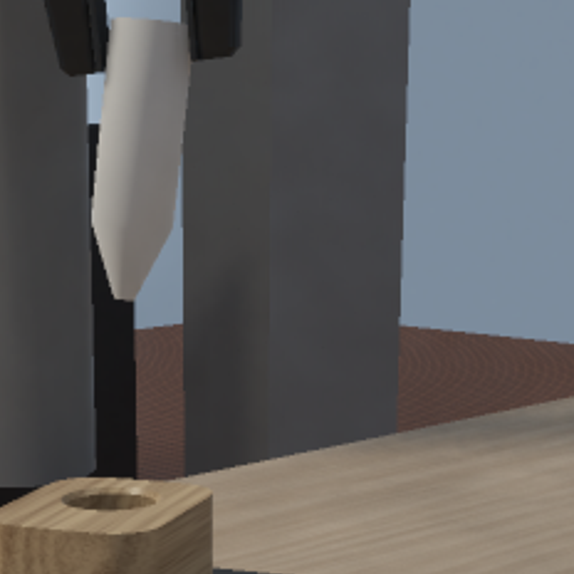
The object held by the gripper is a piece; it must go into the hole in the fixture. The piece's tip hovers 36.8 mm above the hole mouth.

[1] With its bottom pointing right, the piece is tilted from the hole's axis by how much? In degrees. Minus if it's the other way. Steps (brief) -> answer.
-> Bottom at (124, 299)
50 mm back along its center line: (151, 34)
If it were straight, that would be at (119, 33)
The difference has a component of 32.2 px right
At about 5.26 px/mm, that's 32.2 / 5.26 = 6.1 mm
Its tail end leans asin(6.1 / 50) = 7° that way, so its bottom points left
Answer: -7

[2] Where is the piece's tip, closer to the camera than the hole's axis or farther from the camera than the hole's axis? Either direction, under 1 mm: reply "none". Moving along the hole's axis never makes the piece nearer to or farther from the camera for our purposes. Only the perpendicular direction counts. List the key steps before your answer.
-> Bottom at (124, 299), hole at (111, 498)
Gap along the axis ≈ 36.8 mm
Pushed straight in, it lands at (127, 479)
Its miss has a component of 18.2 px farther from the camera
Scale that way ≈ 1.13 px/mm
Offset = 18.2 / 1.13 = 16.1 mm
Answer: Farther
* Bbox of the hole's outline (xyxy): [66, 488, 156, 509]
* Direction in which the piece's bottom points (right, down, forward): [-0.10, 0.96, 0.26]
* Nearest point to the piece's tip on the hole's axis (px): (107, 309)
